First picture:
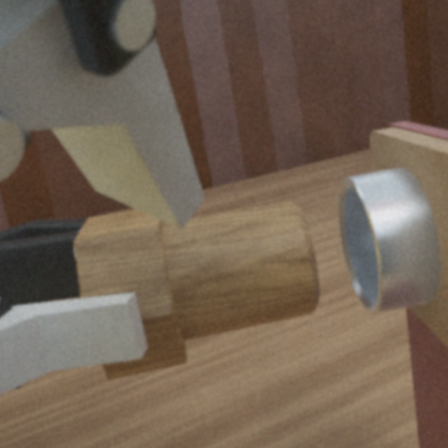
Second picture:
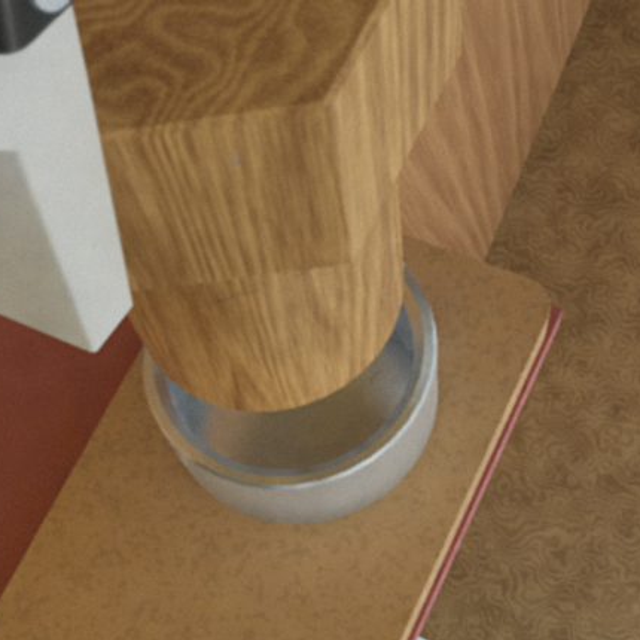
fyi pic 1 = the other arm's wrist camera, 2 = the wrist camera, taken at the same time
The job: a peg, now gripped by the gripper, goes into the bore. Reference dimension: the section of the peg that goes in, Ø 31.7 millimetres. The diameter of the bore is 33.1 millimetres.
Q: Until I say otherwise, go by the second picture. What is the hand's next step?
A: It's lined up and straight, so slide it straight in.
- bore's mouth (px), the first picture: [356, 246]
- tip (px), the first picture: [306, 256]
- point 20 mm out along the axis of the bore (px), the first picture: [287, 260]
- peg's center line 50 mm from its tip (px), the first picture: [121, 291]
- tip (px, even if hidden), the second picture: [269, 294]
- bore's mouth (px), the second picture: [285, 346]
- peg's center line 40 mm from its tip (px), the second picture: [202, 68]
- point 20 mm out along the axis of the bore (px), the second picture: [262, 271]
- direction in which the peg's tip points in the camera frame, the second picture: [0.17, 0.36, 0.92]
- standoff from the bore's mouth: 14 mm
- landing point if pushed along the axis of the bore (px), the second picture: [285, 346]
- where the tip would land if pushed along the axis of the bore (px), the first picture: [356, 246]
